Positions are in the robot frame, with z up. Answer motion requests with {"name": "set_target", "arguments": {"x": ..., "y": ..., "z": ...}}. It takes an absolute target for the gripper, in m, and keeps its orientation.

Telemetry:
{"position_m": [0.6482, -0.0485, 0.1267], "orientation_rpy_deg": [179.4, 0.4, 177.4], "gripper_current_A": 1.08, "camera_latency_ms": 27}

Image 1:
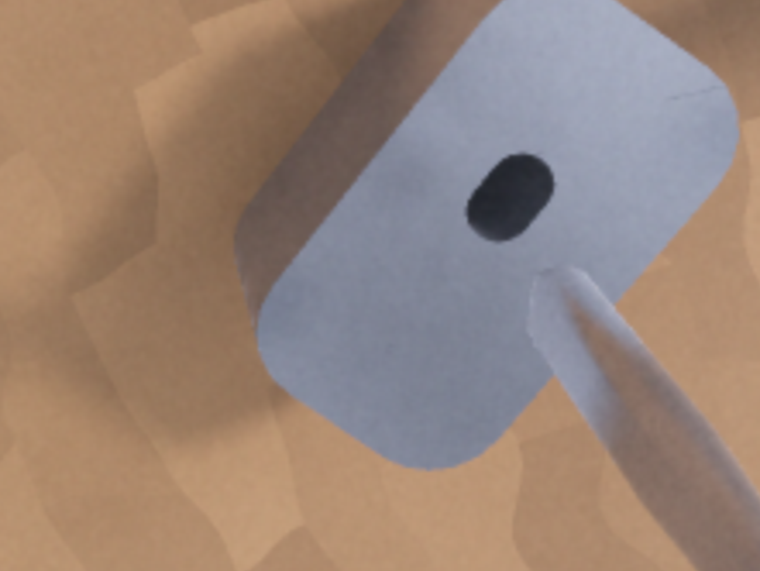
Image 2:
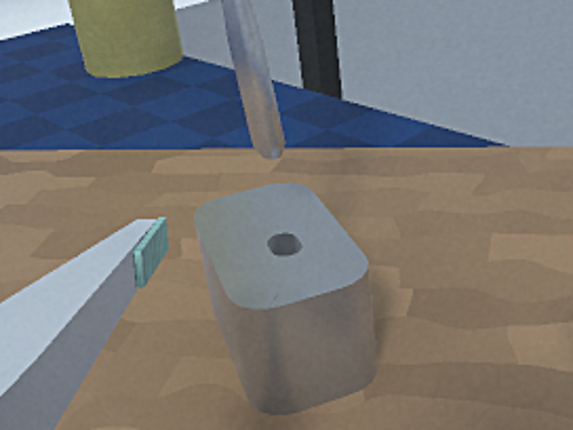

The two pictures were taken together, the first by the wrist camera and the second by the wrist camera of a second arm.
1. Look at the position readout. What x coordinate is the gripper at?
0.6482 m
